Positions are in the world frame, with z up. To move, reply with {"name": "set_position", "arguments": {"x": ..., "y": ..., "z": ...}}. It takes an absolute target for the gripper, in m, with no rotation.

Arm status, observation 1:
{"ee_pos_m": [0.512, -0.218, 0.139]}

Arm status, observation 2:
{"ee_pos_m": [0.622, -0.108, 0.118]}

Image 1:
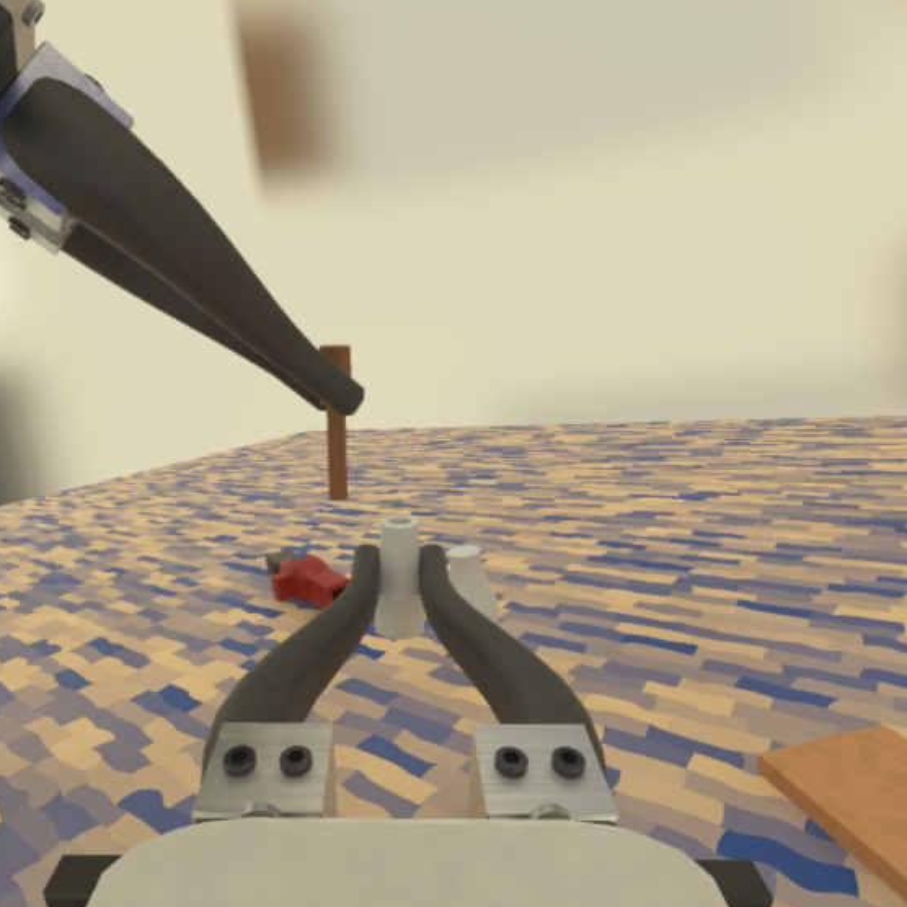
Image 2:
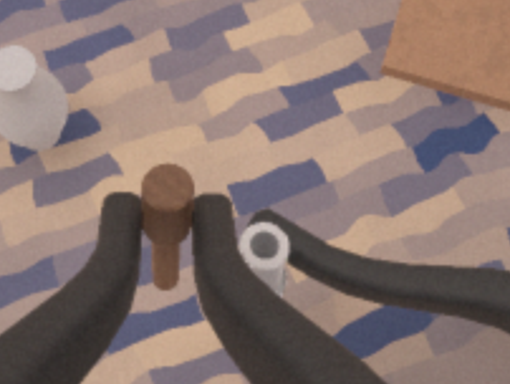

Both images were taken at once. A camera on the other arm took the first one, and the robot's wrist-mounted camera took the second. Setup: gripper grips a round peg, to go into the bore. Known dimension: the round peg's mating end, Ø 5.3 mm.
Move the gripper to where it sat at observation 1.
{"name": "set_position", "arguments": {"x": 0.512, "y": -0.218, "z": 0.139}}

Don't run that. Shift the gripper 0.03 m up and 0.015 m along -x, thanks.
{"name": "set_position", "arguments": {"x": 0.607, "y": -0.108, "z": 0.148}}
